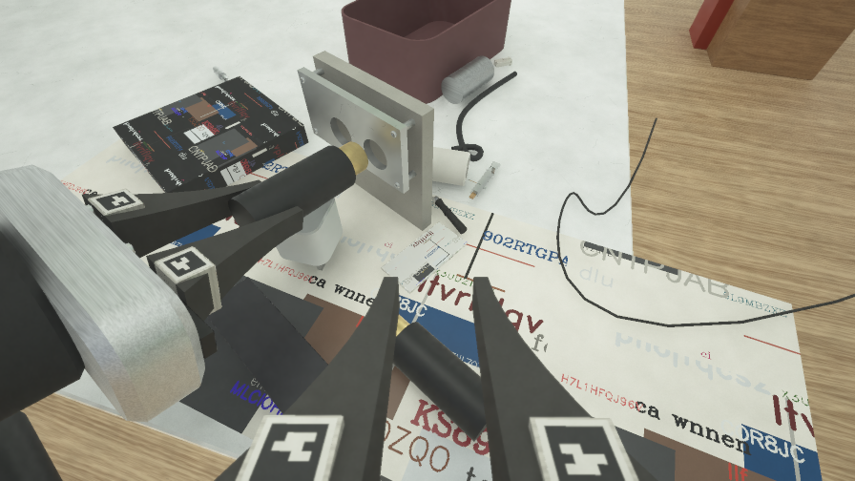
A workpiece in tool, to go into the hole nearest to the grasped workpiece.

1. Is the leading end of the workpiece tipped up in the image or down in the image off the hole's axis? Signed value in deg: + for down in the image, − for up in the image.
1

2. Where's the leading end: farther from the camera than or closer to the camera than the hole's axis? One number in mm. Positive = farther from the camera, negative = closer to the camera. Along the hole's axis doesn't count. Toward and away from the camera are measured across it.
0.5

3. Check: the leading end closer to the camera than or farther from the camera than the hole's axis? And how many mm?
Farther, 0.5 mm

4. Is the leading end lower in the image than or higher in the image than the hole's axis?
Higher

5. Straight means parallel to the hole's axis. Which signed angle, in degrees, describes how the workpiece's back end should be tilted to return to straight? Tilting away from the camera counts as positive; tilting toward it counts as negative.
+8°

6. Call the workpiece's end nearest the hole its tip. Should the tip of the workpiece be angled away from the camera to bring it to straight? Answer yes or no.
no

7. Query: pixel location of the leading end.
[357, 155]

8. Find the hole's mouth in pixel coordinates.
[375, 154]

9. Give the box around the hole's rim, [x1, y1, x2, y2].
[363, 139, 387, 169]

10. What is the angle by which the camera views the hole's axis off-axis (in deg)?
61°

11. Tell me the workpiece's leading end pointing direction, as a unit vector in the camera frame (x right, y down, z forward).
[0.61, -0.55, 0.57]

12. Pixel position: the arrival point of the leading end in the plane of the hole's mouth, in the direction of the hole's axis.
[370, 147]
